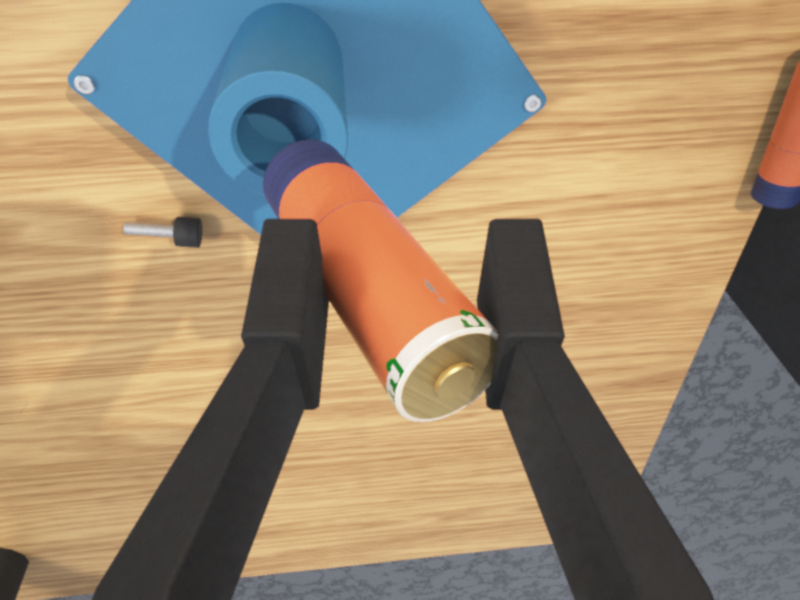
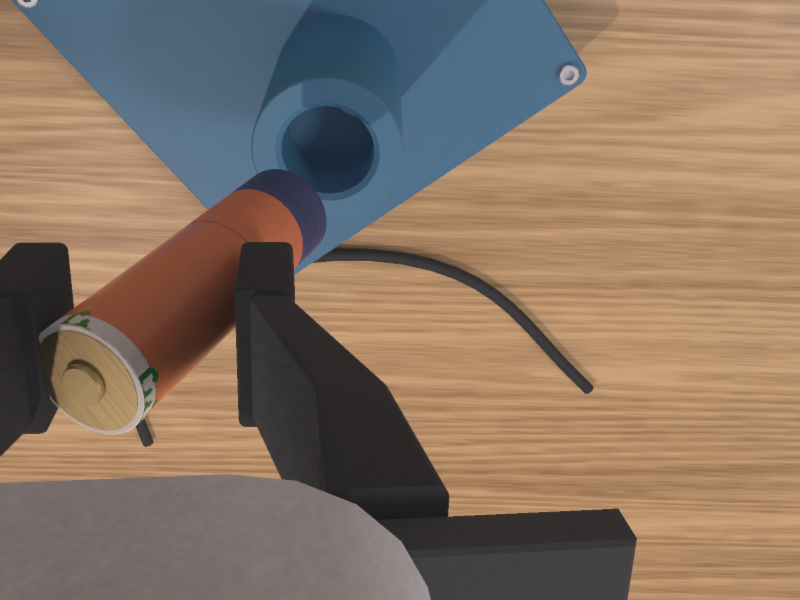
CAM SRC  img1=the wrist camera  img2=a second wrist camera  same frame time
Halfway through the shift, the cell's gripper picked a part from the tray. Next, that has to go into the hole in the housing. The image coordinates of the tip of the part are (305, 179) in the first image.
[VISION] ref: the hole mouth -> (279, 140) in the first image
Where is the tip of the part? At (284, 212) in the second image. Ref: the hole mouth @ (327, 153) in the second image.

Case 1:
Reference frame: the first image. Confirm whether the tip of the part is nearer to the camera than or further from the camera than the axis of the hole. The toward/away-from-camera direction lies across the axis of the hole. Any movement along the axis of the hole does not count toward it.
Nearer
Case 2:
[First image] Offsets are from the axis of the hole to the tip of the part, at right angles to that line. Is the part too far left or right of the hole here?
right
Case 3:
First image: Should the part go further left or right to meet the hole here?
left
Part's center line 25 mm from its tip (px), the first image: (345, 233)
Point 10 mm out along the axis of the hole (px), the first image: (277, 157)
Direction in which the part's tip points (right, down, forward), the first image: [-0.46, -0.59, 0.66]
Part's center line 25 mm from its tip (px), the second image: (228, 260)
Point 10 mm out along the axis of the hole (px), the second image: (325, 168)
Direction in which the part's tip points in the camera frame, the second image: [0.34, -0.47, 0.82]
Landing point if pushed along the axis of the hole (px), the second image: (295, 163)
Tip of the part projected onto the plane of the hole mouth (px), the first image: (307, 127)
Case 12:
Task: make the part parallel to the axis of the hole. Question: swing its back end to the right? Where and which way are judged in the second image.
Yes
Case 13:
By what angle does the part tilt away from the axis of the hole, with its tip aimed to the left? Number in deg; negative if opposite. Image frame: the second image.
-21
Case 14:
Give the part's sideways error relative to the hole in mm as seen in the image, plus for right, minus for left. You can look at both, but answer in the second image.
-7.4 mm
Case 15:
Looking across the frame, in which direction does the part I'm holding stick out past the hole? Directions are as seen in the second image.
To the left.
